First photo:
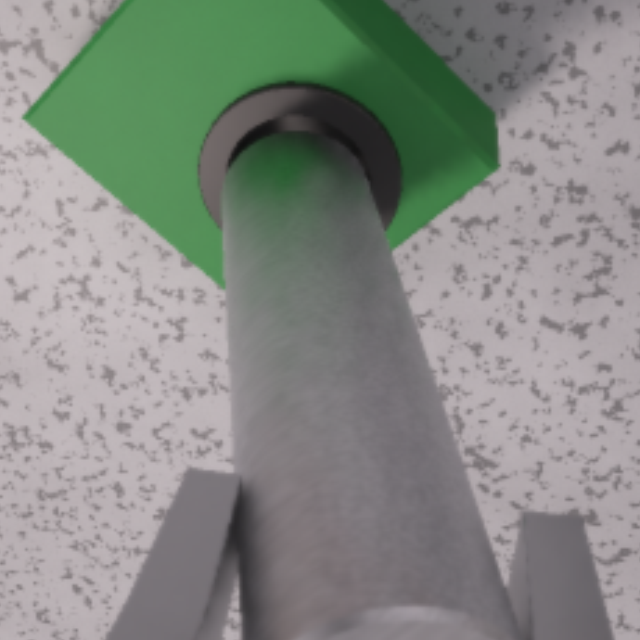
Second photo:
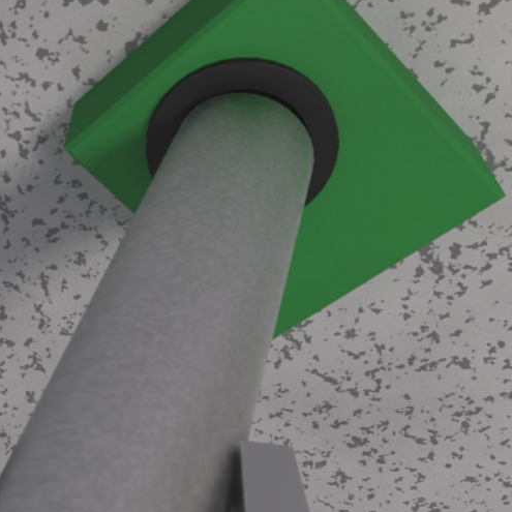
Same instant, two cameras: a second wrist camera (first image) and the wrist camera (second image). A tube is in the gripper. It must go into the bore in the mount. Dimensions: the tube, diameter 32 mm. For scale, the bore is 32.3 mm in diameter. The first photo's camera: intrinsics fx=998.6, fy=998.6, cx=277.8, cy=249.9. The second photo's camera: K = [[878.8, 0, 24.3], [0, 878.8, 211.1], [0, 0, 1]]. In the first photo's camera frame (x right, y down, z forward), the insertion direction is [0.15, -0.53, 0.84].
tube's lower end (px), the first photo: (295, 199)
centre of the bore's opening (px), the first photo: (298, 183)
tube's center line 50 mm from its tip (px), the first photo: (319, 329)
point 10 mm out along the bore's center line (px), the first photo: (291, 205)
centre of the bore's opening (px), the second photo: (240, 151)
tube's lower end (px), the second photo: (242, 155)
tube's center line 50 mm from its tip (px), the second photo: (195, 279)
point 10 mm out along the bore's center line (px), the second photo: (242, 171)
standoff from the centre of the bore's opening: 4.8 mm
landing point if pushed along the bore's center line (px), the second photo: (241, 146)
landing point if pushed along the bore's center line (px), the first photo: (298, 188)

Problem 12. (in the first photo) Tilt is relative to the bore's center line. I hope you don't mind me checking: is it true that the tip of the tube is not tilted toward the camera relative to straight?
Yes

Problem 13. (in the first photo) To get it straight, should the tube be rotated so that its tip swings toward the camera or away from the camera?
Toward the camera

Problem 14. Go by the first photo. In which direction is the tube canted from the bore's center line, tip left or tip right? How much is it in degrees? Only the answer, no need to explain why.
left, 12°

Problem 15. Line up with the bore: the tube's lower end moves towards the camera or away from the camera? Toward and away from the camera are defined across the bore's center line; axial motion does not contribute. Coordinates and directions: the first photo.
towards

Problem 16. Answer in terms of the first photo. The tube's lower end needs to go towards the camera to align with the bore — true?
yes

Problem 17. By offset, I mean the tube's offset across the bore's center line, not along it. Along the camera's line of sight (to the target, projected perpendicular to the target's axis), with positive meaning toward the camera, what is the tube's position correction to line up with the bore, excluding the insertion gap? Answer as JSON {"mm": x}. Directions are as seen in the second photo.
{"mm": -1.3}

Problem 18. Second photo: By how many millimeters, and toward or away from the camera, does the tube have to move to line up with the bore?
1.3 mm away from the camera.
